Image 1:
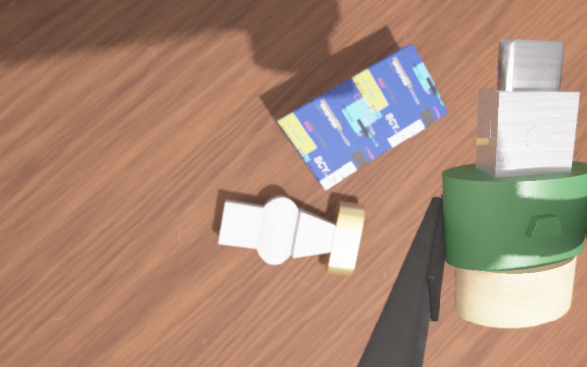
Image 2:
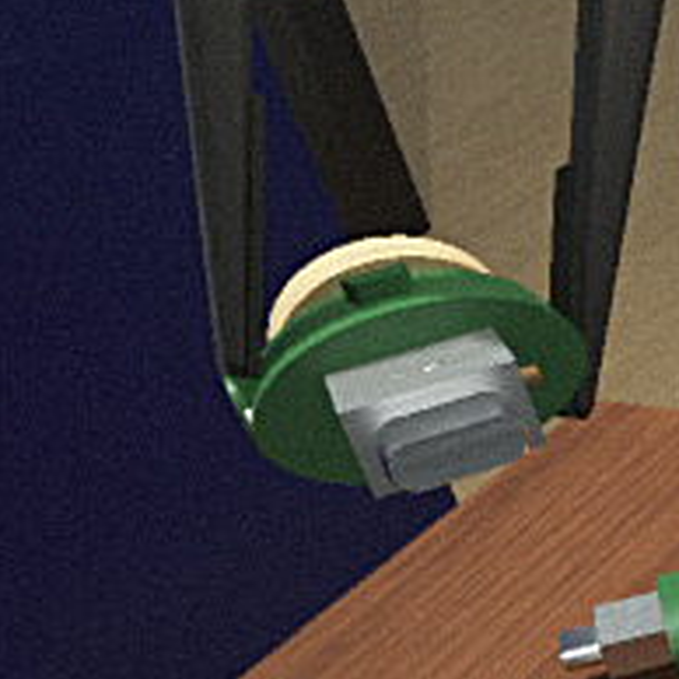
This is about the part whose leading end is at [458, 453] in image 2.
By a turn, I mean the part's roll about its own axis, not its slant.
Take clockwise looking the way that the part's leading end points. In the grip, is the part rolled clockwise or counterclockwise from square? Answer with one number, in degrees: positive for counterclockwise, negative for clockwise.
-26
